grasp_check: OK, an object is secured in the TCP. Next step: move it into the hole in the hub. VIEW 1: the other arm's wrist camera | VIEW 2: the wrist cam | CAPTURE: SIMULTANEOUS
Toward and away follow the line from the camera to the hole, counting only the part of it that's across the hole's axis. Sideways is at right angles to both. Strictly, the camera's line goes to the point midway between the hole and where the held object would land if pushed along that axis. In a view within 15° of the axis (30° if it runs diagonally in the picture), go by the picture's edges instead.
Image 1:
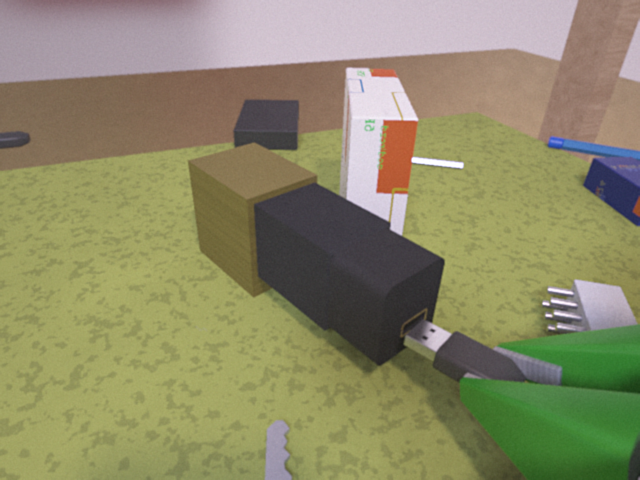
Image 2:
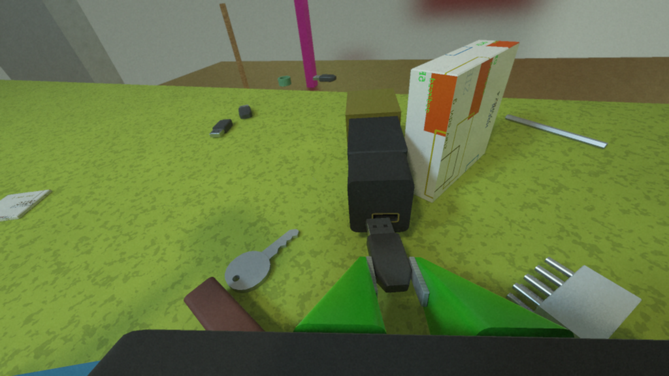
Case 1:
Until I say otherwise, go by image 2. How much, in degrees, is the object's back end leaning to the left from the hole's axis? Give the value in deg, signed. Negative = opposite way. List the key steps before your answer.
Tip at (377,221)
30 mm back along its center line: (392,272)
If it were straight, that would be at (381,272)
The difference has a component of 10.3 px to the right
At about 2.42 px/mm, that's 10.3 / 2.42 = 4.3 mm
Its back end leans asin(4.3 / 30) = 8° that way, so its tip points to the left
So: -8
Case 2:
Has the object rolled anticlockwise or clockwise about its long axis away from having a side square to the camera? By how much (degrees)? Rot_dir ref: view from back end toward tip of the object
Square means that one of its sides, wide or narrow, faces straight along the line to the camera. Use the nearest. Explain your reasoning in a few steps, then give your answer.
Across its tip, its midline runs from (365,221) to (389,220)
Square to the camera, that would run from (366,224) to (388,218)
So it's rolled about 16° clockwise
So: Clockwise, 16 degrees
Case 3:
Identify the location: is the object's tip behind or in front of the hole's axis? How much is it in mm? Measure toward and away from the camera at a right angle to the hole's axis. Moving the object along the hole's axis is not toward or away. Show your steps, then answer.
Image 2: tip at (377,221), hole at (385,217)
Image 1: tip at (413,331), hole at (414,322)
Let g be the gap along the axis, d the offset away from image 2's camera, and s the offset to the right in image 2
s ≈ -4.2 mm
In image 2 it looks 1.3 mm out along the axis: 0.71 g + 0.7 d + 0.02 s = 1.3
In image 1 it looks 2.6 mm across the axis (down is positive): 0.62 d - 0.79 s = 2.6
Solving: g = 3.1 mm, d = -1.2 mm
So: In front, 1.2 mm
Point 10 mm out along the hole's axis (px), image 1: (436,338)
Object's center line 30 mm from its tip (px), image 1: (495,376)
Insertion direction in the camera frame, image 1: [-0.66, -0.42, 0.62]
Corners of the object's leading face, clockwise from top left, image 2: (366,218), (389,217), (388,223), (365,224)
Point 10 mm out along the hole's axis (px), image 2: (387,232)
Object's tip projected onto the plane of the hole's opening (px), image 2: (377,217)
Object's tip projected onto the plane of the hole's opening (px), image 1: (406,326)
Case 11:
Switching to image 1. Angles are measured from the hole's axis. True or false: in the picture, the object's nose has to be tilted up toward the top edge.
True
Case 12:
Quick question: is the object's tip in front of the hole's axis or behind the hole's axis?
In front
